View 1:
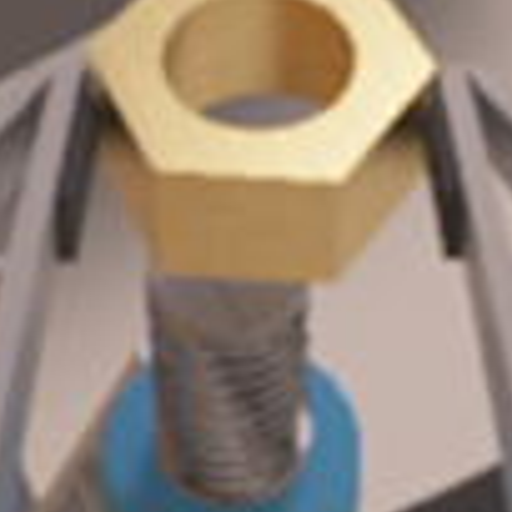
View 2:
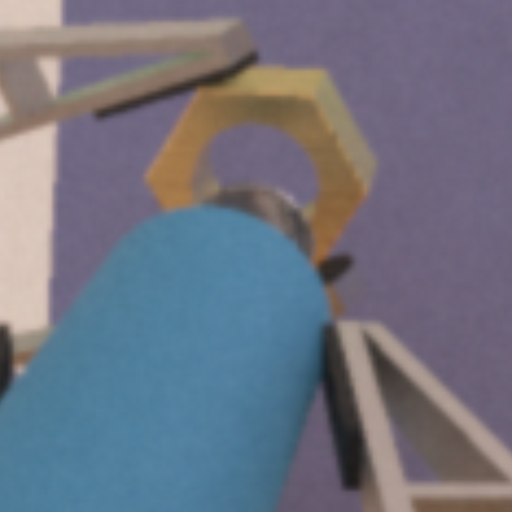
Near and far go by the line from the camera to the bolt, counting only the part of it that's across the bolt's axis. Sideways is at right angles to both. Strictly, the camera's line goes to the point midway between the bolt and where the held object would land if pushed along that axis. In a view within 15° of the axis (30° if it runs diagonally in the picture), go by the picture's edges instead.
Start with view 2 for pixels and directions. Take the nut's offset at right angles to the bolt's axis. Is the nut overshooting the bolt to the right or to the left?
left
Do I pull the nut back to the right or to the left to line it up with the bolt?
right
